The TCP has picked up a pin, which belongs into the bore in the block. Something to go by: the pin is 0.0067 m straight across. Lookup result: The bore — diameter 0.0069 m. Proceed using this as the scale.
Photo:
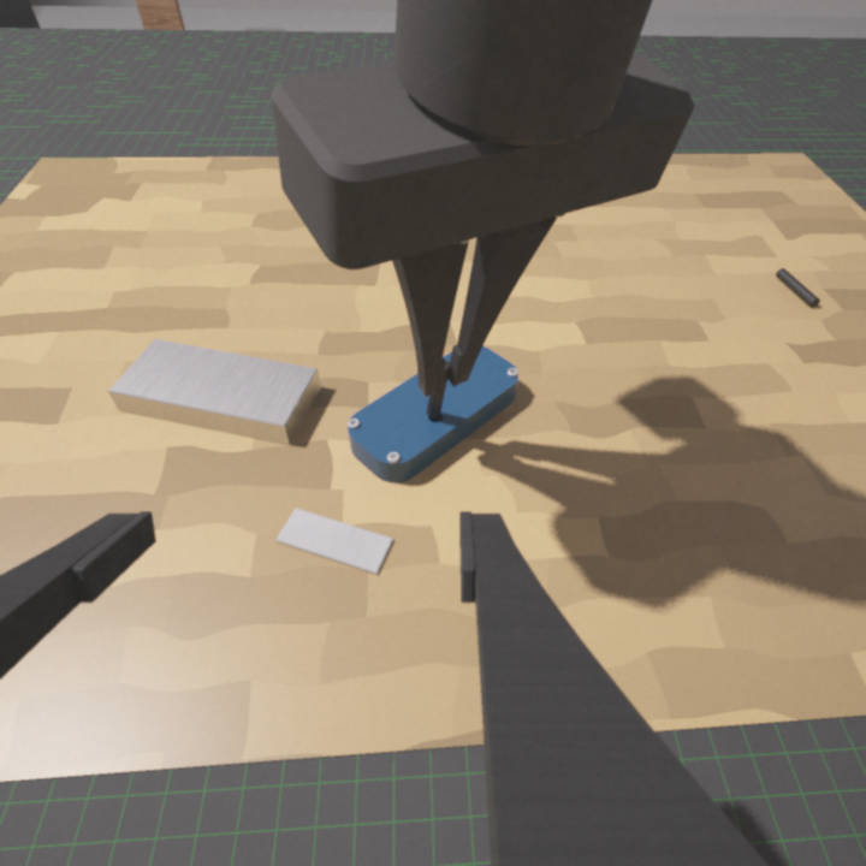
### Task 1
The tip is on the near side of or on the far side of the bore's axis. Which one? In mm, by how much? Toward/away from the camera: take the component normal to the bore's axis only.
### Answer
Far side, 0.9 mm

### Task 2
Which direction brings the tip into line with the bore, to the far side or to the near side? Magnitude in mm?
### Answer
Near side, 0.9 mm

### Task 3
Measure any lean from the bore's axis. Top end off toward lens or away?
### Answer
toward

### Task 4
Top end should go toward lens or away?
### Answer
away
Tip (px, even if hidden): (433, 413)
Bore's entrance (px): (435, 417)
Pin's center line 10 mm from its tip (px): (435, 400)
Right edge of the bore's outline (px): (442, 417)
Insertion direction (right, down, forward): [-0.03, 0.66, 0.75]
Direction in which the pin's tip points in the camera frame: [-0.14, 0.55, 0.82]
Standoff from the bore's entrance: 1.9 mm
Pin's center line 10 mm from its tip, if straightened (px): (433, 397)
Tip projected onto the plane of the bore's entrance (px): (433, 415)
